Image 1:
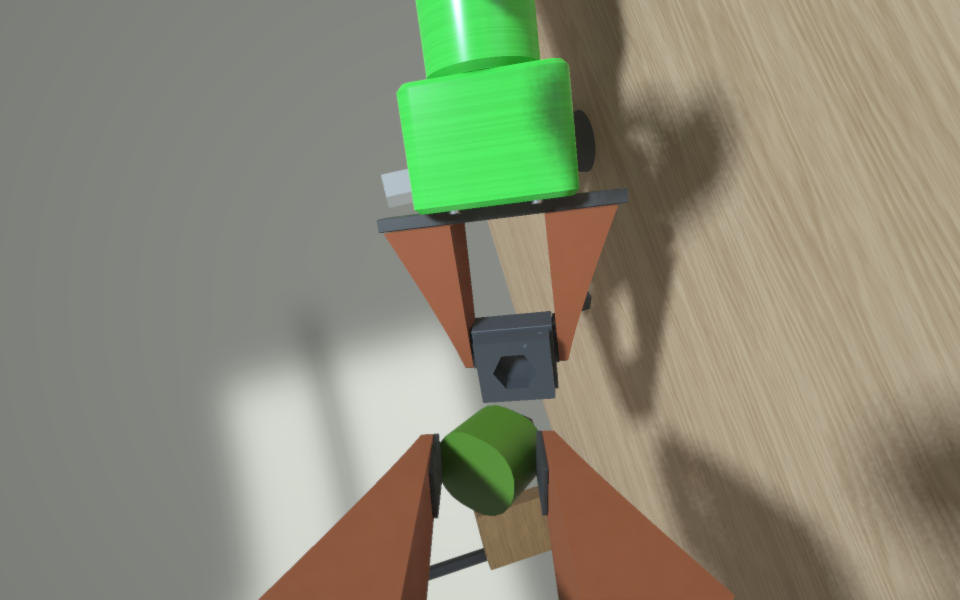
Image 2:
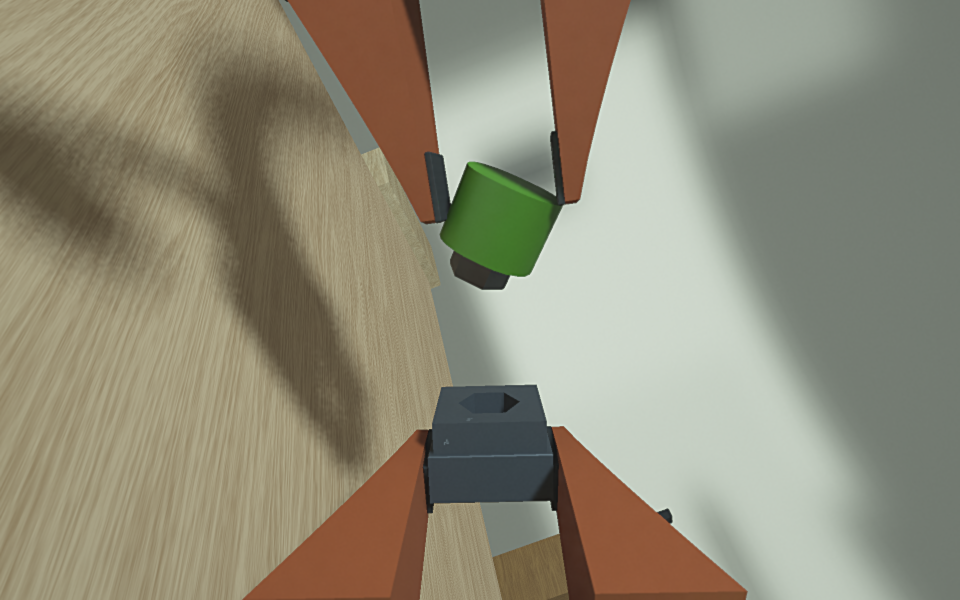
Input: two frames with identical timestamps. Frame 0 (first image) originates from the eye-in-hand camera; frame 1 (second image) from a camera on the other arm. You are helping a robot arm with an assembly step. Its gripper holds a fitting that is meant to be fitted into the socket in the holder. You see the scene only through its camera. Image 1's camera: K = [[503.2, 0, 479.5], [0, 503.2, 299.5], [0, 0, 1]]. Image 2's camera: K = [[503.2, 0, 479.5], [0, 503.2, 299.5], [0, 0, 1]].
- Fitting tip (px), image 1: (517, 432)
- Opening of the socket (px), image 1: (514, 372)
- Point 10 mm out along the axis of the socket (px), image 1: (513, 385)
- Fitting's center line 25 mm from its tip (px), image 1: (481, 466)
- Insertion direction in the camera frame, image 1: [0.11, -0.41, 0.91]
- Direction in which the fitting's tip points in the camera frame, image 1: [0.53, -0.22, 0.82]
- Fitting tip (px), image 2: (475, 276)
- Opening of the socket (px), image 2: (489, 402)
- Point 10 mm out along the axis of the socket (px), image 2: (488, 371)
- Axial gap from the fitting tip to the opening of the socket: 39.4 mm
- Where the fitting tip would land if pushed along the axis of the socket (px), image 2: (480, 401)
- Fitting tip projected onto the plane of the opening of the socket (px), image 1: (521, 373)
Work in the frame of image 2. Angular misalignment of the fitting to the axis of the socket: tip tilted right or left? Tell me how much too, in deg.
Left, 24 degrees
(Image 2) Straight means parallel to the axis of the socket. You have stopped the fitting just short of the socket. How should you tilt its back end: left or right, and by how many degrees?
Left, 24°
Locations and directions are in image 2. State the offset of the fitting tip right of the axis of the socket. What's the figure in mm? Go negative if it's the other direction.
-2.8
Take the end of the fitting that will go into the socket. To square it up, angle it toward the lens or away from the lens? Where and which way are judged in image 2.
Toward the lens
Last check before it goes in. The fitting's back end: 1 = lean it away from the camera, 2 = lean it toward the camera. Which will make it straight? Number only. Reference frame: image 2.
1
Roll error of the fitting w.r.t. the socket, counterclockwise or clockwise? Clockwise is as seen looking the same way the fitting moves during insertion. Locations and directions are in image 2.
Clockwise
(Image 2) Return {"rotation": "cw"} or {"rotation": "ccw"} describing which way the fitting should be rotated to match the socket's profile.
{"rotation": "ccw"}
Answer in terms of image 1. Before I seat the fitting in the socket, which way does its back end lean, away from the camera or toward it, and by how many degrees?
Toward the camera, by 8 degrees.
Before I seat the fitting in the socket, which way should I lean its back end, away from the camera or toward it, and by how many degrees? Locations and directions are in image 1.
Away from the camera, by 8 degrees.
